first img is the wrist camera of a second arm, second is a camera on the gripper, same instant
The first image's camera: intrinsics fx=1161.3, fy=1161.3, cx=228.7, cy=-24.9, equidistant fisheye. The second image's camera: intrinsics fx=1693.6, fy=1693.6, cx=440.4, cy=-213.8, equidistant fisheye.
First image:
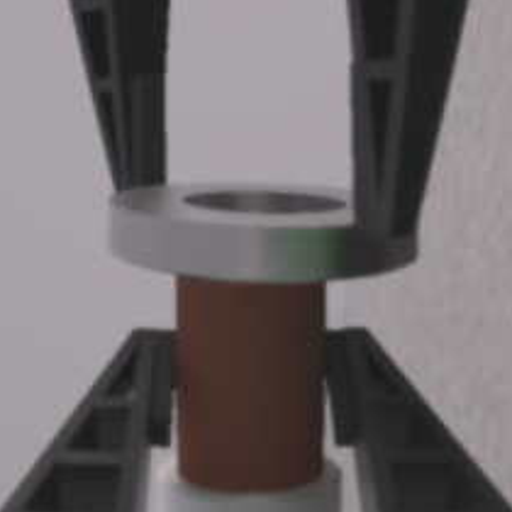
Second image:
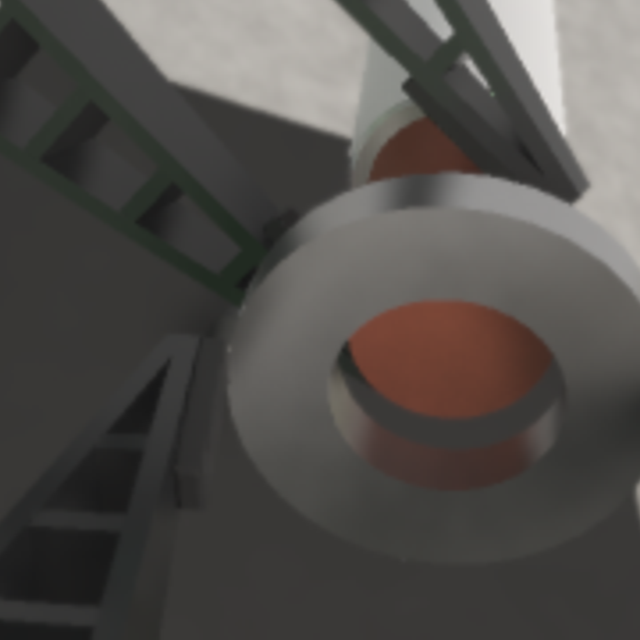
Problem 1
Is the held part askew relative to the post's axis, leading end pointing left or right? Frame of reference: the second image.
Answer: Right

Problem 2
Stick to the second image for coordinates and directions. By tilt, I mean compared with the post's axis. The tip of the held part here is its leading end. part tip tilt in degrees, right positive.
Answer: 2.5

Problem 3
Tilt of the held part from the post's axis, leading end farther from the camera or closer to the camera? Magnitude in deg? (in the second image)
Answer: 0.1 degrees closer

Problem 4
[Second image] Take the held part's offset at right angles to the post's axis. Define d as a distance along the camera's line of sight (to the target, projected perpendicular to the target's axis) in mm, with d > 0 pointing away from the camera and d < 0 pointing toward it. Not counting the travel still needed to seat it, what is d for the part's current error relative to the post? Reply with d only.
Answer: 2.1

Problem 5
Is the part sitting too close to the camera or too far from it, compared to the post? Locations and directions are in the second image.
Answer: Too far
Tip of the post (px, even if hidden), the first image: (251, 260)
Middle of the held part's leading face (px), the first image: (262, 251)
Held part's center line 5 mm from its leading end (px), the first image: (264, 213)
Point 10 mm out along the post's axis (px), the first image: (251, 183)
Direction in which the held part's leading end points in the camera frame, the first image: [-0.03, 1.00, -0.06]
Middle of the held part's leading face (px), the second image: (452, 358)
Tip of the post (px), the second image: (452, 334)
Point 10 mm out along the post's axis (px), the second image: (450, 396)
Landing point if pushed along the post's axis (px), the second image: (452, 352)
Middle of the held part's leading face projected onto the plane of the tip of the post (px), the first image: (262, 259)
